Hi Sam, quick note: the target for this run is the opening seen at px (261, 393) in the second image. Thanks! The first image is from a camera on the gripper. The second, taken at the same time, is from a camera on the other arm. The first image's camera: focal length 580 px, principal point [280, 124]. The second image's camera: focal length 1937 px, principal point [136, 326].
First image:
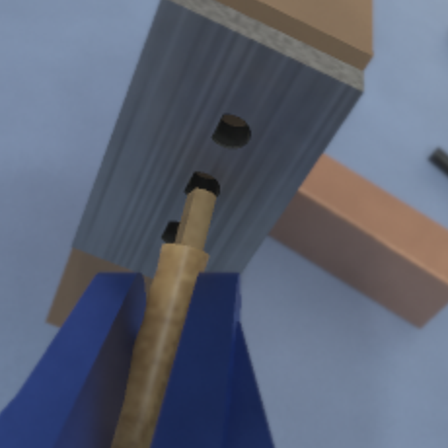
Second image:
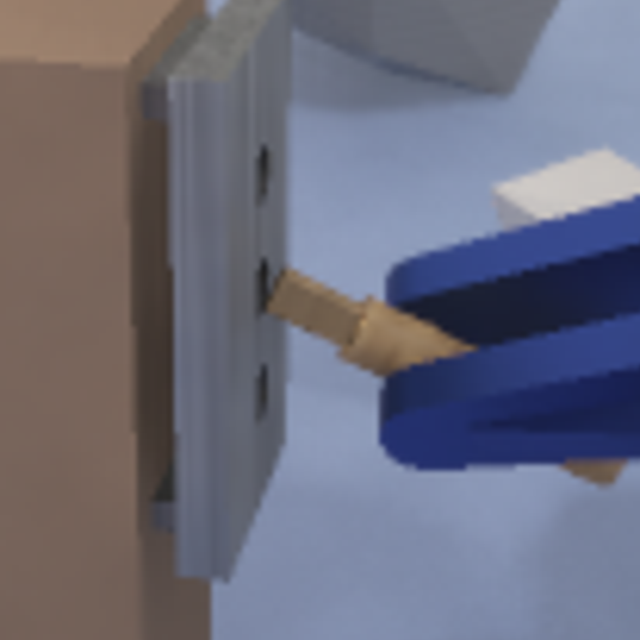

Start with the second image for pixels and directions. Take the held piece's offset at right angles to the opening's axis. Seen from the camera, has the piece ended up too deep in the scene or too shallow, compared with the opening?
Too shallow

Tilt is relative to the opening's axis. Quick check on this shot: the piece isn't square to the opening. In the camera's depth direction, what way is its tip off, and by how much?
Toward the camera, 20°

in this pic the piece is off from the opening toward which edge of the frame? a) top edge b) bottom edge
a

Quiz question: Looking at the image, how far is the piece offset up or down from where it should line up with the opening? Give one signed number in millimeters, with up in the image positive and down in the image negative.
+9.2 mm

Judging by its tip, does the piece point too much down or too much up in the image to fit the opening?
up

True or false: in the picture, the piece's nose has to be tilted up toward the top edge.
False
